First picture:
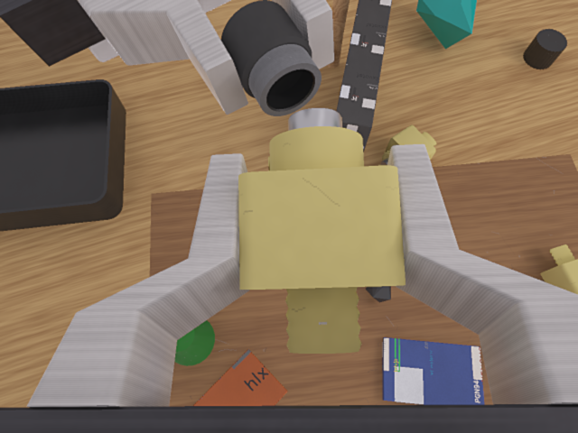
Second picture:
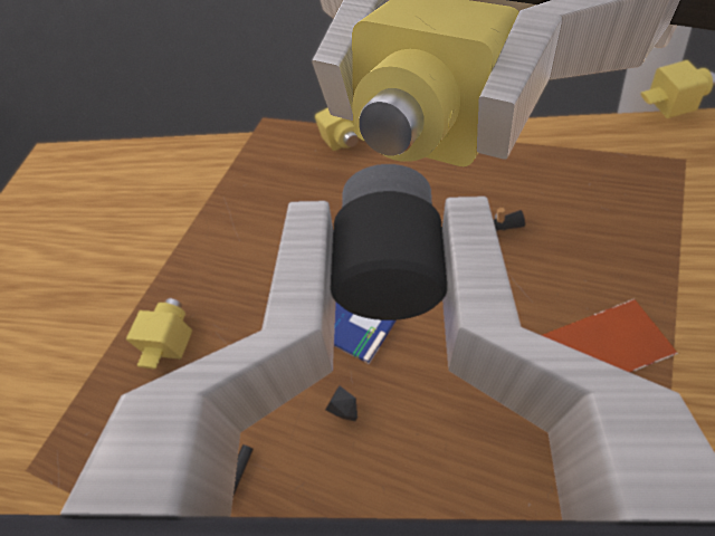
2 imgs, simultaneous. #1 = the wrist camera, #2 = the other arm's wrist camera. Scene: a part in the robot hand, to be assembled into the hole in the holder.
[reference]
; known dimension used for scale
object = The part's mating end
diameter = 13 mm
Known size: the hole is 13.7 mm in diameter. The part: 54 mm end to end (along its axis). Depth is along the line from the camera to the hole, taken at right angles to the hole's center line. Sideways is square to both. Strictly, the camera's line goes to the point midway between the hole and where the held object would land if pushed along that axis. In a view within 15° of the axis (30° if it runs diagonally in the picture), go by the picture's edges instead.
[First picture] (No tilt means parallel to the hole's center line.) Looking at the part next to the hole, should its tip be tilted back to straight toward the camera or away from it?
Its tip should be tilted back away from the camera.

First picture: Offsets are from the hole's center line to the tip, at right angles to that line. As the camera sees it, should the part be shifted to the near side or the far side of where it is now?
the far side

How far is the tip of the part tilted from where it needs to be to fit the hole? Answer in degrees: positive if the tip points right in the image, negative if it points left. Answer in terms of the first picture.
+28°

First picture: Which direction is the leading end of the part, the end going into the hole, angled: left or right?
right
